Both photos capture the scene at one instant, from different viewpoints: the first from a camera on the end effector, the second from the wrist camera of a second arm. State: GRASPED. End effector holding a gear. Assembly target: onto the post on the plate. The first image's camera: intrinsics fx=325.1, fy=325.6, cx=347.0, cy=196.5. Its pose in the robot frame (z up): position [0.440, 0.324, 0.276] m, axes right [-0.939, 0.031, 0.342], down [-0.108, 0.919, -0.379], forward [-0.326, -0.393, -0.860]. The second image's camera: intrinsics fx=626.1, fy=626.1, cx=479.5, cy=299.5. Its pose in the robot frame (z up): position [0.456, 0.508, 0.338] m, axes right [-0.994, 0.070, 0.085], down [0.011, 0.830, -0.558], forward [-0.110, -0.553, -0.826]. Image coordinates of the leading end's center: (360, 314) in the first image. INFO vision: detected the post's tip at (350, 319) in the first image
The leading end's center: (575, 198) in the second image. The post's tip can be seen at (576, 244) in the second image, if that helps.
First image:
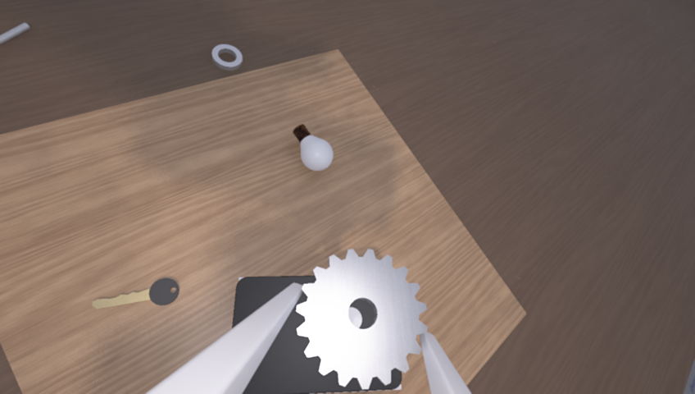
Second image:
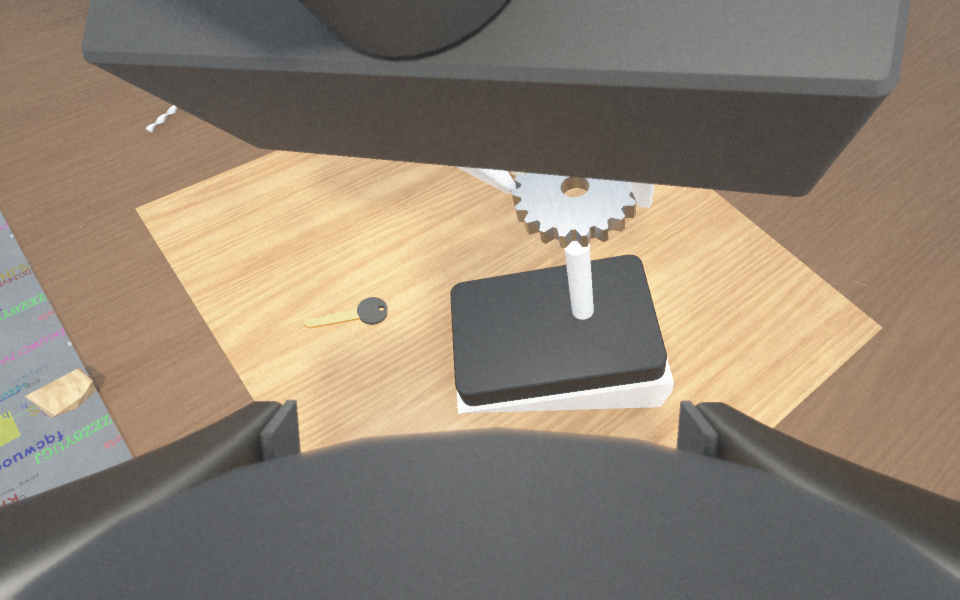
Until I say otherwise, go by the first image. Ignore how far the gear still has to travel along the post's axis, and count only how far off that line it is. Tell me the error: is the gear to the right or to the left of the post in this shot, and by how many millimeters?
To the right, 2 millimeters

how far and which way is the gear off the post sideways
2 mm right

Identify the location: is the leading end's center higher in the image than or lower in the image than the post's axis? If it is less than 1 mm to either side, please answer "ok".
ok
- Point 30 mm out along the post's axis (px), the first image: (356, 316)
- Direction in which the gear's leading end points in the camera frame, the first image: [-0.08, 0.39, 0.92]
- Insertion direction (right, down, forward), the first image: [-0.08, 0.39, 0.92]
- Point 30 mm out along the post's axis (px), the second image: (573, 205)
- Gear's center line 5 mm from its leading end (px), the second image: (575, 191)
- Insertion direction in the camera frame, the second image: [0.18, 0.53, 0.83]
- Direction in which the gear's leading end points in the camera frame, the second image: [0.18, 0.53, 0.83]
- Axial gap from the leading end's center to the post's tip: 34 mm
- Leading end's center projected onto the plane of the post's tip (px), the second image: (579, 243)
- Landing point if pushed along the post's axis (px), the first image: (353, 318)
